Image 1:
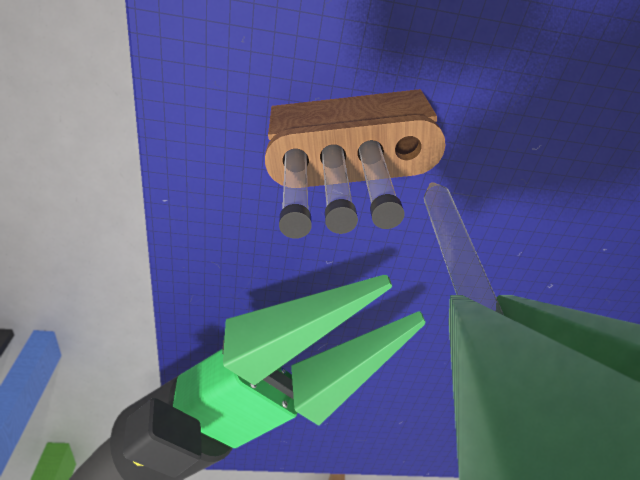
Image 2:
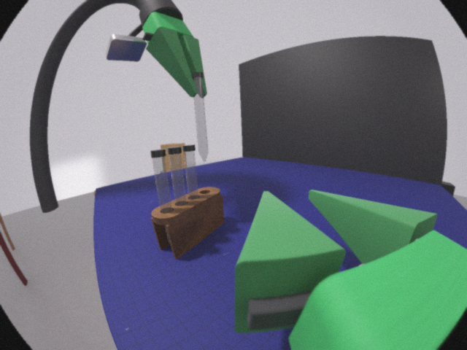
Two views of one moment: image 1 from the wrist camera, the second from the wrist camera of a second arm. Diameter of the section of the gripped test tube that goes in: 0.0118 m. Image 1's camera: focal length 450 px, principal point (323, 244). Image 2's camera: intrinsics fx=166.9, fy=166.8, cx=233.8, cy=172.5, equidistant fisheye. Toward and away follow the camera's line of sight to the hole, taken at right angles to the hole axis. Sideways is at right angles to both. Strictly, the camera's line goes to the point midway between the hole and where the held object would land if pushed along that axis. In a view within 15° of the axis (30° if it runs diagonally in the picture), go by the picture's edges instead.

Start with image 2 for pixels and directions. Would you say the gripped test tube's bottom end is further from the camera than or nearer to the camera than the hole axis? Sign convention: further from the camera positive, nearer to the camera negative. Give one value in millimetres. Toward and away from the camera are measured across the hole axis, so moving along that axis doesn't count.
+2.7
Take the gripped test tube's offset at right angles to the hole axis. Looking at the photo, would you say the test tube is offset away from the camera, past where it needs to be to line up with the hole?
Yes
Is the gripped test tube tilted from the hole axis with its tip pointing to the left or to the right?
Right
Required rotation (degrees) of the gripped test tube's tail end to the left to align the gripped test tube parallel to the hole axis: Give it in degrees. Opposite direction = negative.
-2
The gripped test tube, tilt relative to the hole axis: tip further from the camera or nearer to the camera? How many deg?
1 degree further
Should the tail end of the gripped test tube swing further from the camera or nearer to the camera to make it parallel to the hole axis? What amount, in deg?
1 degree further
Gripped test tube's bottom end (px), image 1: (432, 185)
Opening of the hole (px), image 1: (408, 148)
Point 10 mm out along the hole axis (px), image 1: (411, 157)
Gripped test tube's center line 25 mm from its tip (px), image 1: (443, 214)
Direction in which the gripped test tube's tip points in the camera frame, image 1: [-0.01, -0.61, 0.79]
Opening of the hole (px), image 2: (204, 191)
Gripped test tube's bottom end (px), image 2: (204, 161)
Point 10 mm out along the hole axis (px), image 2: (204, 184)
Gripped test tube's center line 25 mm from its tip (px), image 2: (202, 140)
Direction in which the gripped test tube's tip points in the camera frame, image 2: [0.08, 0.96, 0.26]
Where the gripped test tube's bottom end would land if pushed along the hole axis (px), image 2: (207, 191)
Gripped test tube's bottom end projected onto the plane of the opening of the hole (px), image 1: (415, 148)
